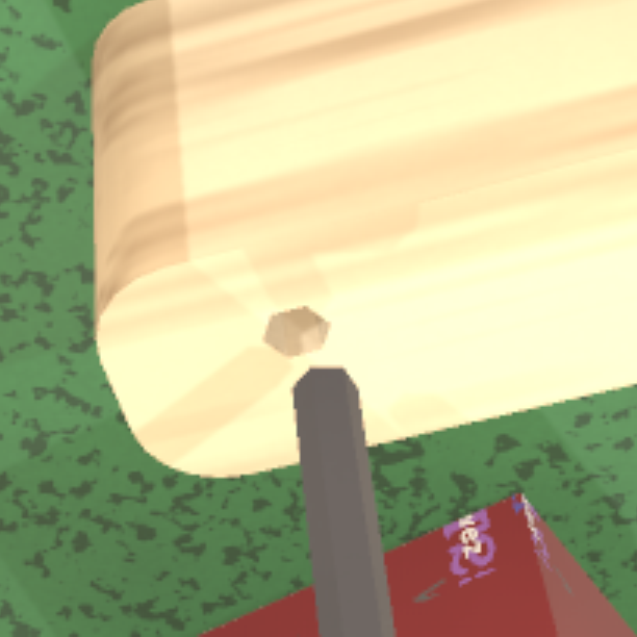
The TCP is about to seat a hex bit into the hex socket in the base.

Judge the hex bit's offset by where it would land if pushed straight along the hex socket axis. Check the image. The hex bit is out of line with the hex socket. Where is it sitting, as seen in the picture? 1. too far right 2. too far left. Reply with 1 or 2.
1
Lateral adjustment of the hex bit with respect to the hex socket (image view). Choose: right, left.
Left
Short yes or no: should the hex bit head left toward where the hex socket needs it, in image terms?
Yes
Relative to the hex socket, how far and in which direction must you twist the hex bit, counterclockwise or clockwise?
Twist it 18° counterclockwise.
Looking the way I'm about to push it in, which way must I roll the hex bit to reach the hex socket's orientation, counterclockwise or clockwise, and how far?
Counterclockwise, 18°.
